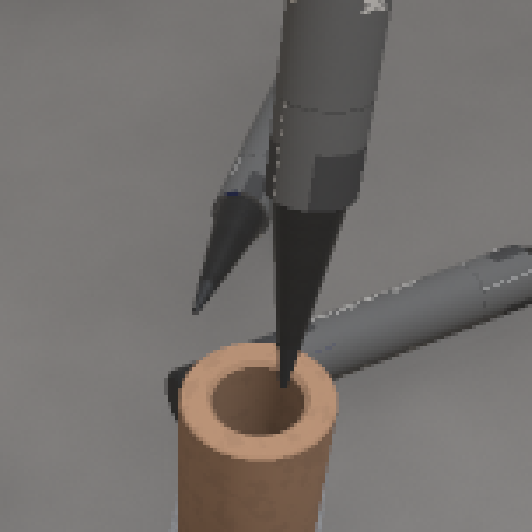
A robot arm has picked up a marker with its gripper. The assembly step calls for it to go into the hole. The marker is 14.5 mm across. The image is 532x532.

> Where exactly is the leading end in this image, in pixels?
(283, 386)
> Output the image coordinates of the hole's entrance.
(258, 397)
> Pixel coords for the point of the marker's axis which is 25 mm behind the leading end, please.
(303, 250)
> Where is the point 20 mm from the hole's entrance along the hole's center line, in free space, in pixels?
(267, 310)
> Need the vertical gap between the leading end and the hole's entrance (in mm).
1.1
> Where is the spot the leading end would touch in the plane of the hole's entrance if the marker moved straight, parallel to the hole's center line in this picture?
(283, 391)
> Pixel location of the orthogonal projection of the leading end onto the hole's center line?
(259, 393)
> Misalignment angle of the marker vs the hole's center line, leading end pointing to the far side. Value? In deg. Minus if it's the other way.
-14
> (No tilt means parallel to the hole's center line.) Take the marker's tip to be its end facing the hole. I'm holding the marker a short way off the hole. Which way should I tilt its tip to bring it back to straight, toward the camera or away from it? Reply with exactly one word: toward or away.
away
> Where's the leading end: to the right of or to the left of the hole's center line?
Right
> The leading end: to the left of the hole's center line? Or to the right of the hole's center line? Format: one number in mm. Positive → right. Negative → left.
4.1
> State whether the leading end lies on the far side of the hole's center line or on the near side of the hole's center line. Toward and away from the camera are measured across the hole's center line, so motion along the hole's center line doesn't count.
Far side
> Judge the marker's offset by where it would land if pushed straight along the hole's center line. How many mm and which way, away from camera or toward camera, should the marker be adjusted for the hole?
2.0 mm toward the camera.
